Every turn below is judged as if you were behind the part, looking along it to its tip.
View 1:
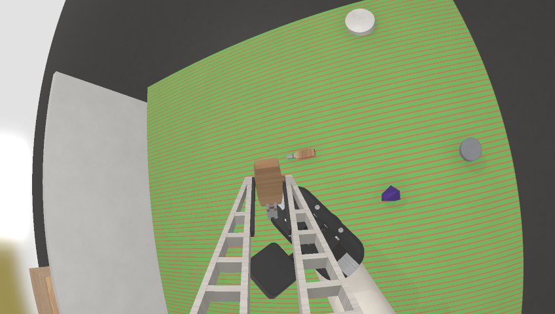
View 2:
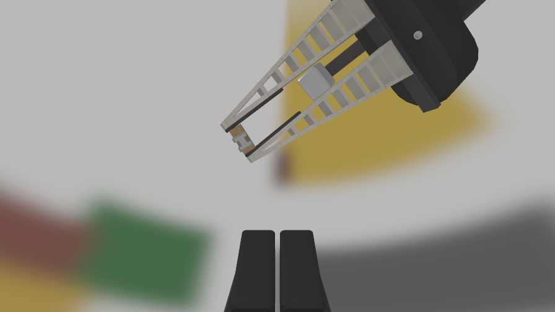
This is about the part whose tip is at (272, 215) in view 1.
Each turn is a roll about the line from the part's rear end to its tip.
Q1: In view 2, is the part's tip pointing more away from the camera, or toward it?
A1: toward
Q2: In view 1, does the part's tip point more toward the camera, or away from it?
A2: away
